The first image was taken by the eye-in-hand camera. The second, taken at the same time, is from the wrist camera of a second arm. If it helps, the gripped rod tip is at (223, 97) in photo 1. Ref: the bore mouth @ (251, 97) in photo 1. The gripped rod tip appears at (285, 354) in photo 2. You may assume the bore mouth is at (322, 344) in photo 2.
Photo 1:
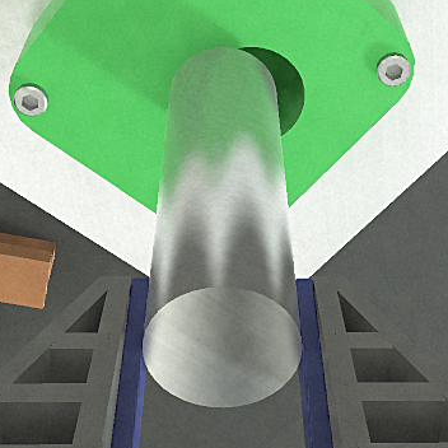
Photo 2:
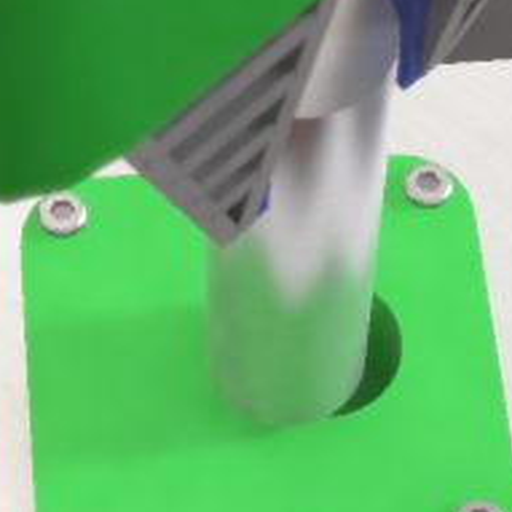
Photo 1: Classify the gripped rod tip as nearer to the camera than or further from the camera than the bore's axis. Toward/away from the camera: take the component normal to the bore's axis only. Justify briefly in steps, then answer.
Photo 1: tip at (223, 97), bore at (251, 97)
Photo 2: tip at (285, 354), bore at (322, 344)
Let g be the gap along the axis, d the offset away from photo 1's camera, and s the offset to the right in photo 1
s ≈ -4.9 mm
In photo 1 it looks -0.3 mm out along the axis: 0.44 g + 0.9 d + 0.03 s = -0.3
In photo 2 it looks -1.5 mm out along the axis: 0.45 g - 0.56 d + 0.7 s = -1.5
Solving: g = 2.5 mm, d = -1.4 mm
So: Nearer
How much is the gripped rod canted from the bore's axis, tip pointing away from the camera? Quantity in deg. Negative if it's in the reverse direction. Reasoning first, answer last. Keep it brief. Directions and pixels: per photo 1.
If it were straight, the gripped rod would be seen about 26° from end-on
It's seen about 26° from end-on
Its back end leans 26 - 26 = 0°
So: 0
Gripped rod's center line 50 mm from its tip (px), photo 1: (222, 266)
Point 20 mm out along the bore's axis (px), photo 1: (254, 153)
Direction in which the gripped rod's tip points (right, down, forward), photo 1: [-0.03, -0.58, 0.82]
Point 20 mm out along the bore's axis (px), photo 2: (328, 263)
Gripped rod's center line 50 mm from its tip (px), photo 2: (295, 127)
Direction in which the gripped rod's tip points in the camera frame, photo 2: [-0.03, 0.46, 0.89]
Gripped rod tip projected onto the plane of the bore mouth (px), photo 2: (285, 364)
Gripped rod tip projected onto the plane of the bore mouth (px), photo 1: (223, 90)
